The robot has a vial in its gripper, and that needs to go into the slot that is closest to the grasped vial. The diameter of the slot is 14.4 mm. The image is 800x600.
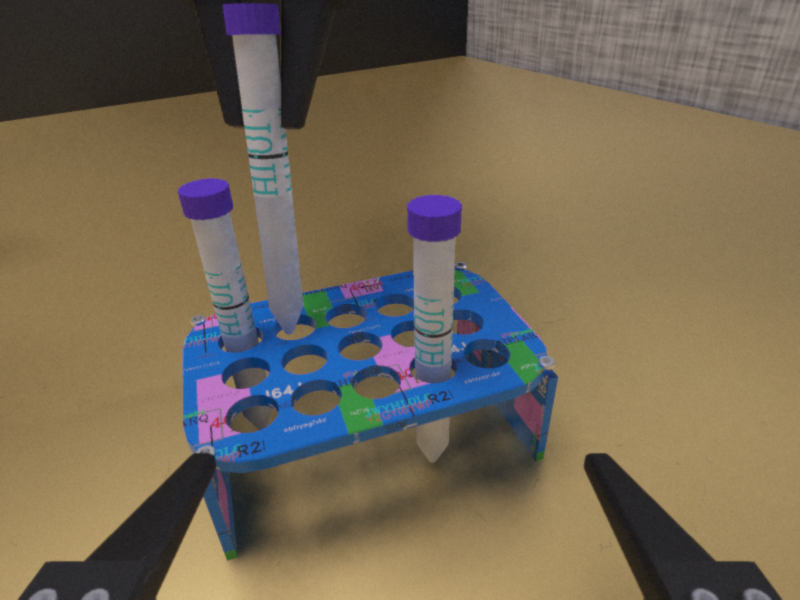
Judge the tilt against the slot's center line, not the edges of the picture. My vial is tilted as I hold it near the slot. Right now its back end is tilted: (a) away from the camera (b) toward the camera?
a

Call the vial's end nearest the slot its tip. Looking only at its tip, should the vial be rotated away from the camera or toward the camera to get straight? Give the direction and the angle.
Away from the camera, 7.1°

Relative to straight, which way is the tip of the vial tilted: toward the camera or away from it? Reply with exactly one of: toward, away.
toward

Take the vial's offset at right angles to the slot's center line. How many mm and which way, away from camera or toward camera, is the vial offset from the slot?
4.2 mm toward the camera.

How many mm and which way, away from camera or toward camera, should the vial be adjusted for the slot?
4.2 mm away from the camera.

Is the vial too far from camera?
No

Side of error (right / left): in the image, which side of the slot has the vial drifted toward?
Left

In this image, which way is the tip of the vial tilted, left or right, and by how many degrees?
Left, 2.9 degrees

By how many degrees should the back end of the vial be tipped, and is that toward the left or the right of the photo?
2.9°, toward the left.
